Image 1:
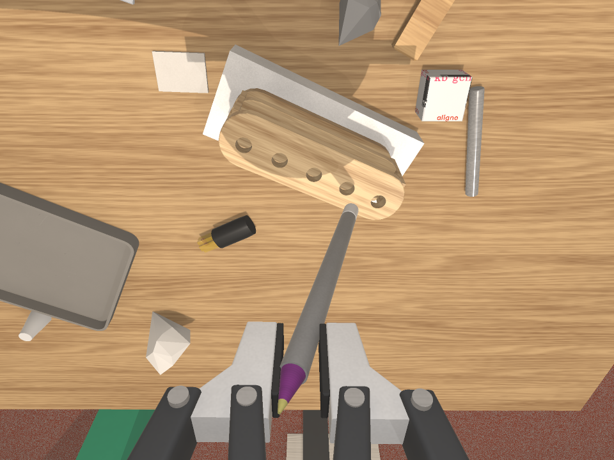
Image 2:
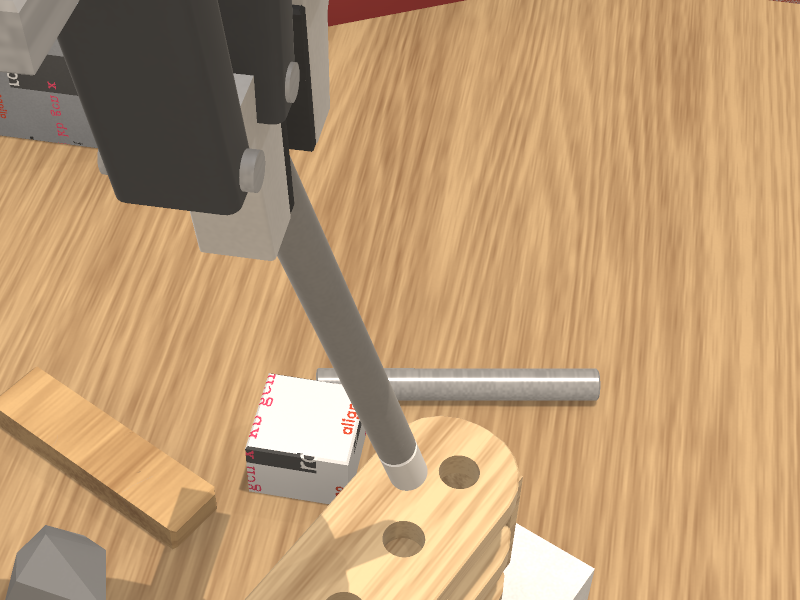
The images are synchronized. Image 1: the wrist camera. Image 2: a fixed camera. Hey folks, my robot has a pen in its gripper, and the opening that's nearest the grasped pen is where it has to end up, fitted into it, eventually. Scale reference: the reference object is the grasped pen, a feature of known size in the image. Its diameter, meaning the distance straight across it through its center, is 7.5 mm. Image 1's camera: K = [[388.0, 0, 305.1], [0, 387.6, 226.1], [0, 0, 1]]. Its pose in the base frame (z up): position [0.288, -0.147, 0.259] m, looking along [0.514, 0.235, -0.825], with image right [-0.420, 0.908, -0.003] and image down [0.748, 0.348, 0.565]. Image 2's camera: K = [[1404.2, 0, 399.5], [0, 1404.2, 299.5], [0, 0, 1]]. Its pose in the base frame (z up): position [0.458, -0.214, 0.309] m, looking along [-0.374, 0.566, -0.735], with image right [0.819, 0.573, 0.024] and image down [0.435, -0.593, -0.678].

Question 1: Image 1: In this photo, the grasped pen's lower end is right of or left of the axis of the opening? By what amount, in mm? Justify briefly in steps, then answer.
Leading end at [351, 209], opening at [346, 188]
Gap along the axis ≈ 21.4 mm
Pushed straight in, it lands at [347, 189]
Its miss has a component of 0.9 px right
Scale that way ≈ 1.8 px/mm
Offset = 0.9 / 1.8 = 0.5 mm
Answer: 0.5 mm right
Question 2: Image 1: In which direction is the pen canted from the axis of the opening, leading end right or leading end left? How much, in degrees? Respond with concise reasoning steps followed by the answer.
Leading end at [351, 209]
50 mm back along its center line: [336, 252]
If it were straight, that would be at [363, 273]
The difference has a component of 22.6 px left
At about 2.48 px/mm, that's 22.6 / 2.48 = 9.1 mm
Its rear end leans asin(9.1 / 50) = 10° that way, so its leading end points right
Answer: 10° right
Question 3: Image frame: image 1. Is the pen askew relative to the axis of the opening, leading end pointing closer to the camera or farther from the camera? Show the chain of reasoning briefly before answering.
Leading end at [351, 209]
50 mm back along its center line: [336, 252]
If it were straight, that would be at [363, 273]
The difference has a component of 21.7 px closer to the camera
At about 1.9 px/mm, that's 21.7 / 1.9 = 11.4 mm
Its rear end leans asin(11.4 / 50) = 13° that way, so its leading end points farther from the camera
Answer: farther
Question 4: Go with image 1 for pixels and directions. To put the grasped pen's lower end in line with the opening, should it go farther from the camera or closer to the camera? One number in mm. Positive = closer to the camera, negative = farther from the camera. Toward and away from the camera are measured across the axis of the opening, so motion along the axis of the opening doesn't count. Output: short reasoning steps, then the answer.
Image 1: leading end at [351, 209], opening at [346, 188]
Image 2: leading end at [409, 474], opening at [403, 538]
Let g be the gap along the axis, d the offset away from image 1's camera, and s the offset to the right in image 1
s ≈ 0.5 mm
In image 1 it looks 10.9 mm out along the axis: 0.49 g + 0.87 d = 10.9
In image 2 it looks 0.5 mm across the axis (right is positive): 1.0 d - 0.08 s = 0.5
Solving: g = 21.3 mm, d = 0.5 mm
Answer: 0.5
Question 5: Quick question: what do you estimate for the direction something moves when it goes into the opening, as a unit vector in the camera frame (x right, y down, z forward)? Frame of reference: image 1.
[0.00, -0.56, 0.83]
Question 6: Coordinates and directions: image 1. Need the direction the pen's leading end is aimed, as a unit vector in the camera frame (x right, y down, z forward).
[0.23, -0.39, 0.89]
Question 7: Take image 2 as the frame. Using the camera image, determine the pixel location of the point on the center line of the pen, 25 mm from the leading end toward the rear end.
[382, 416]
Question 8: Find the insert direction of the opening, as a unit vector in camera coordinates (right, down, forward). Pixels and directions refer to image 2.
[-0.02, 0.68, 0.73]
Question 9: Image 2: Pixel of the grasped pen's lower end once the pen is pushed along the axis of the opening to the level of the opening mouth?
[406, 536]
